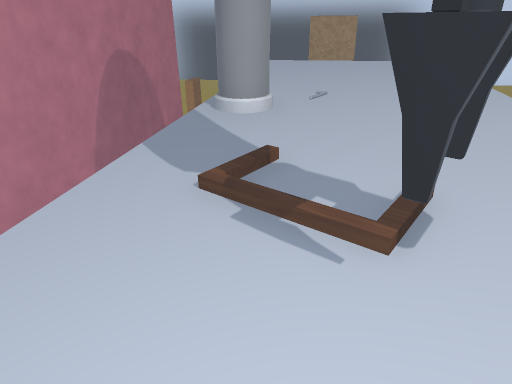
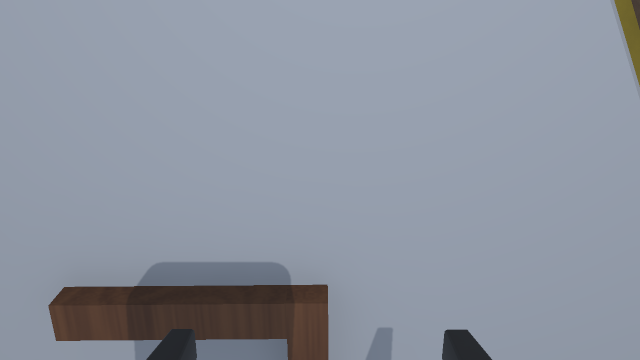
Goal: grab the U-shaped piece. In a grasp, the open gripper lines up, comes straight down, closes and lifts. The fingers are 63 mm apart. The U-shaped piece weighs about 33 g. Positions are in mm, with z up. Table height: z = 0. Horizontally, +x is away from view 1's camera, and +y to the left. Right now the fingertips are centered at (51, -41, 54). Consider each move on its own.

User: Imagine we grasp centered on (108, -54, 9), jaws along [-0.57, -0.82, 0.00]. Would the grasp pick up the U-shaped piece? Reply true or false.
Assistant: true

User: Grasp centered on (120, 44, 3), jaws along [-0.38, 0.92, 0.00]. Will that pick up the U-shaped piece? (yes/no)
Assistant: no

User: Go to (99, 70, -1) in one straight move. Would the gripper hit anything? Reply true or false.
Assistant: true

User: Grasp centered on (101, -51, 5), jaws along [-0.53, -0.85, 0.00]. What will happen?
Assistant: It's held firmly, and lifts cleanly.

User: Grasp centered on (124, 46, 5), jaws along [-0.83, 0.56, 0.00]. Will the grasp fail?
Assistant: No.

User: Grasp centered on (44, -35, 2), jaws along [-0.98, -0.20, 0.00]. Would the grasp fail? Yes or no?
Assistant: Yes
